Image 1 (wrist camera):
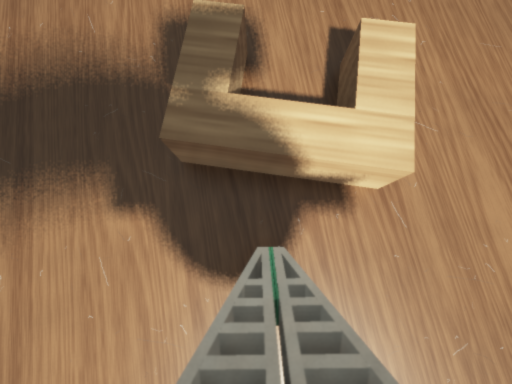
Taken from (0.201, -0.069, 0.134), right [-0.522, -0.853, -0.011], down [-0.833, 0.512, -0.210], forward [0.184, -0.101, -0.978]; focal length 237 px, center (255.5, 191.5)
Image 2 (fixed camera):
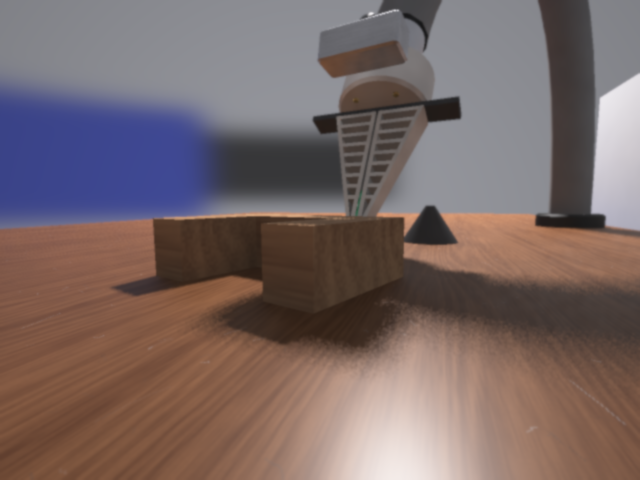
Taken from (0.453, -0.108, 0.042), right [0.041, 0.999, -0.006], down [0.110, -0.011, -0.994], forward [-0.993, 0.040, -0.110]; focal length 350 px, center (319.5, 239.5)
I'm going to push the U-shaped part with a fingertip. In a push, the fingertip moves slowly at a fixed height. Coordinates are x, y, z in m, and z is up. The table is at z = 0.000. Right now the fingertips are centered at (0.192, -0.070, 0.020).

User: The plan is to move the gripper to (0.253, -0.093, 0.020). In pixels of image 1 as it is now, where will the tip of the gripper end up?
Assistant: (244, 129)

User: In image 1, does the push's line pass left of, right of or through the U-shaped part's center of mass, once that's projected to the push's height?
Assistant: Left of it

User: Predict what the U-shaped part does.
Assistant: It slides, and turns clockwise by about 15° (seen from above).

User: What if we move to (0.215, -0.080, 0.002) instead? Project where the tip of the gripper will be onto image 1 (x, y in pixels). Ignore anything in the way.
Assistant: (262, 210)

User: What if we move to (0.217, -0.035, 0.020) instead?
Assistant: (177, 252)

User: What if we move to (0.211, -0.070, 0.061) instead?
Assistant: (244, 211)

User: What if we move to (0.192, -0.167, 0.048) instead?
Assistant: (486, 127)
